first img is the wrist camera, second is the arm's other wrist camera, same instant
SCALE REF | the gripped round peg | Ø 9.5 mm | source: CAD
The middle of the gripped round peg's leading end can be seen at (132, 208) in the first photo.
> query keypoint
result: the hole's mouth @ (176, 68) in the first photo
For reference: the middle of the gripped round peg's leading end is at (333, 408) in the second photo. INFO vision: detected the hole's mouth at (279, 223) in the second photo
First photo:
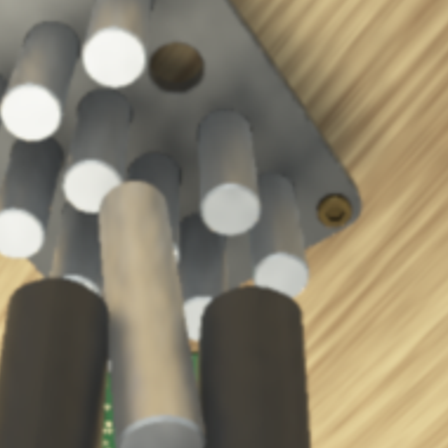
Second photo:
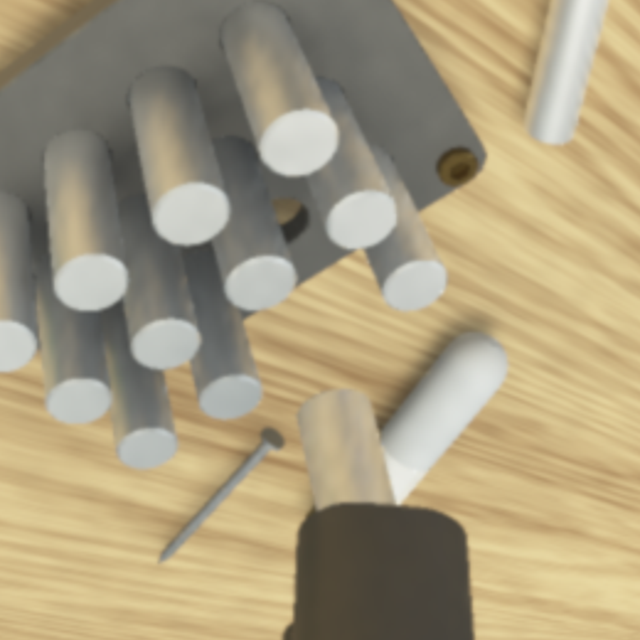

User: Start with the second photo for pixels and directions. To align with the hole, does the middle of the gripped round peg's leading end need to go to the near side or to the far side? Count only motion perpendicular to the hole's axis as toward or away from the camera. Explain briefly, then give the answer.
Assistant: The second photo: tip at (333, 408), hole at (279, 223)
The first photo: tip at (132, 208), hole at (176, 68)
Let g be the gap along the axis, d the offset away from the second photo's camera, and s the offset to the right in the second photo
s ≈ -1.2 mm
In the second photo it looks 24.2 mm out along the axis: 0.66 g + 0.75 d = 24.2
In the first photo it looks -5.7 mm across the axis (right is positive): 0.96 d - 0.29 s = -5.7
Solving: g = 43.8 mm, d = -6.3 mm
Answer: Far side

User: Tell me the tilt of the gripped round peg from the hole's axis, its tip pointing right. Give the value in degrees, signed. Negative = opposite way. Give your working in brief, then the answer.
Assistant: Tip at (333, 408)
10 mm back along its center line: (349, 476)
If it were straight, that would be at (354, 470)
The difference has a component of 6.6 px left
At about 8.26 px/mm, that's 6.6 / 8.26 = 0.8 mm
Its rear end leans asin(0.8 / 10) = 5° that way, so its tip points right
Answer: 5

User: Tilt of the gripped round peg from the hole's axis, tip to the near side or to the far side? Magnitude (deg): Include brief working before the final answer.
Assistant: If it were straight, the gripped round peg would be seen about 52° from end-on
It's seen about 58° from end-on
Its rear end leans 58 - 52 = 6° to the far side, so its tip points to the near side
Answer: Near side, 6°
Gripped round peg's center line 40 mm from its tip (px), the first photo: (157, 415)
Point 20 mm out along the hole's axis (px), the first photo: (175, 117)
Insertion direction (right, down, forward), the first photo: [0.04, -0.56, 0.83]
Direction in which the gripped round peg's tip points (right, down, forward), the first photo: [-0.07, -0.60, 0.80]
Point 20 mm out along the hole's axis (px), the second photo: (309, 309)
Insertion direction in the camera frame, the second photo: [-0.27, -0.74, 0.61]
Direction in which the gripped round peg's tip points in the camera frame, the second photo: [-0.21, -0.82, 0.54]
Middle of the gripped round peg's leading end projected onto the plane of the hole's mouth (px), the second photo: (262, 196)
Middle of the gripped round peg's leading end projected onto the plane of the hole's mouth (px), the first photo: (143, 83)
